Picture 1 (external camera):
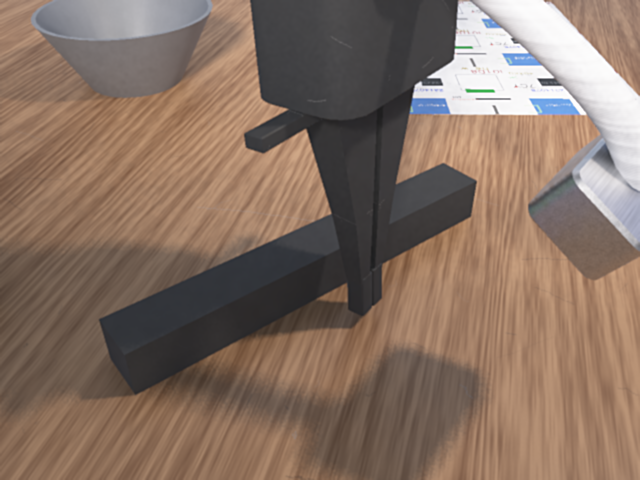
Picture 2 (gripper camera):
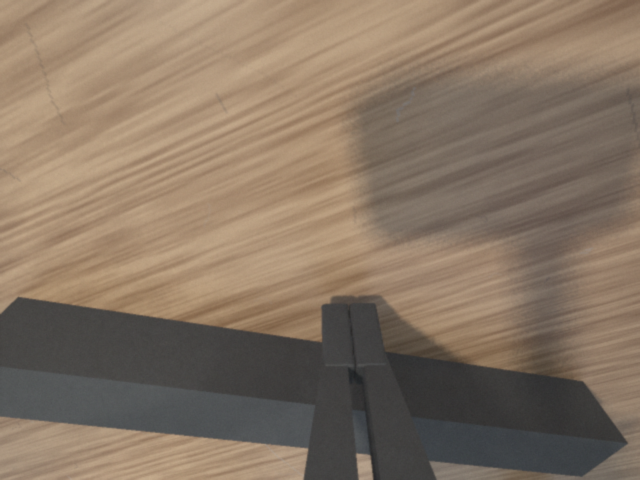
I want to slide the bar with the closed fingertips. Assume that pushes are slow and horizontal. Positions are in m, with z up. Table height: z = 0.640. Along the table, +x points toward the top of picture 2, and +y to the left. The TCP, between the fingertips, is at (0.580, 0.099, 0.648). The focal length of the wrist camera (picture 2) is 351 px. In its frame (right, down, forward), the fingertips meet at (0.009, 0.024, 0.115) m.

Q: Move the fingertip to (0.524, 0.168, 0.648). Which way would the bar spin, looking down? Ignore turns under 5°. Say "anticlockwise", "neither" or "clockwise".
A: anticlockwise

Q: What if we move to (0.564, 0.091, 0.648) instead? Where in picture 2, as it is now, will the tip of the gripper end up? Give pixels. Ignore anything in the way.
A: (369, 345)
